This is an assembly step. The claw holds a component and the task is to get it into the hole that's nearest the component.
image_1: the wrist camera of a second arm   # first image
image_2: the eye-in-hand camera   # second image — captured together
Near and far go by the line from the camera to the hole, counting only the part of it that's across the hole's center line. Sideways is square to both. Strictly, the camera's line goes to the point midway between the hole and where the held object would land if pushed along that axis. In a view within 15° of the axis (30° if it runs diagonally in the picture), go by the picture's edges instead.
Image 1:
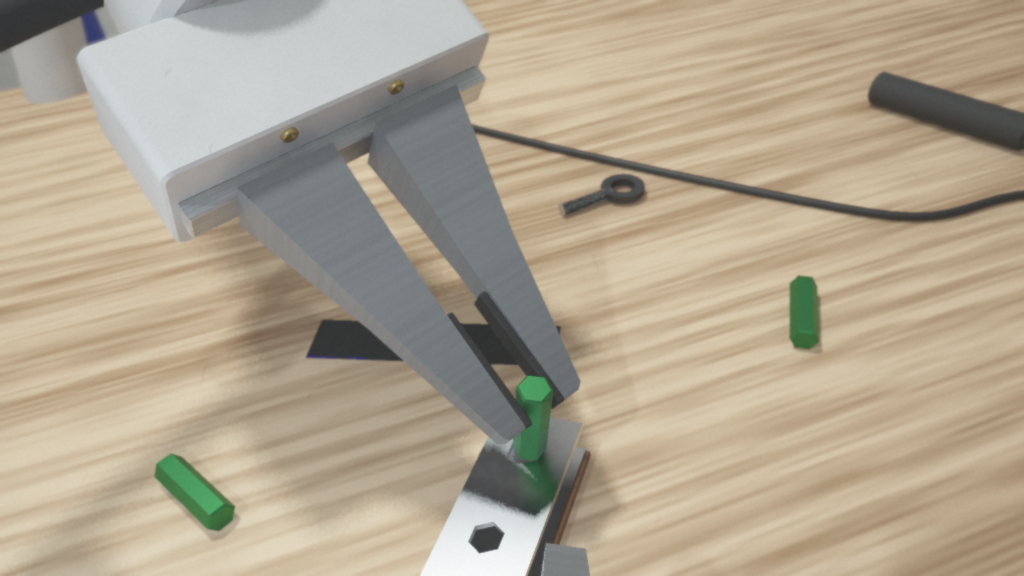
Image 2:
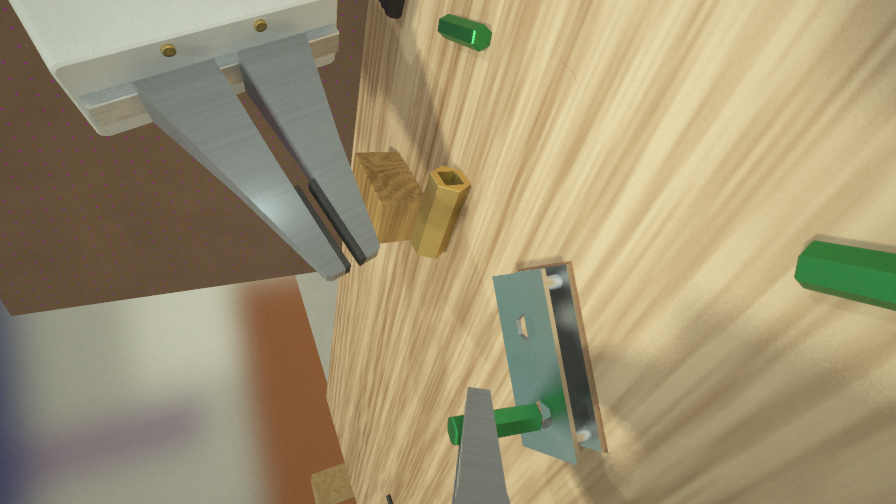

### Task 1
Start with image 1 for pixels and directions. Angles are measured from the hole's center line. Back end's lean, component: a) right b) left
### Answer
a
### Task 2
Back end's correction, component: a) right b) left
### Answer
b
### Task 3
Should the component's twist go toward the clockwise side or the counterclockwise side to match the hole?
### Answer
counterclockwise
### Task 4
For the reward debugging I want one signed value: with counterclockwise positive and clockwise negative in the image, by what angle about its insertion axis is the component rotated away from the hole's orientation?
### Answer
-17°
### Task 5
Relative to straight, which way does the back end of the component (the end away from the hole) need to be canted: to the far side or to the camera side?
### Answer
Far side
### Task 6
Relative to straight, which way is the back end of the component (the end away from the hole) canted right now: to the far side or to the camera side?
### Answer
Camera side
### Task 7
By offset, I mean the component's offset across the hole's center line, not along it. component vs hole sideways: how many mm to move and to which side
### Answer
1.7 mm, left
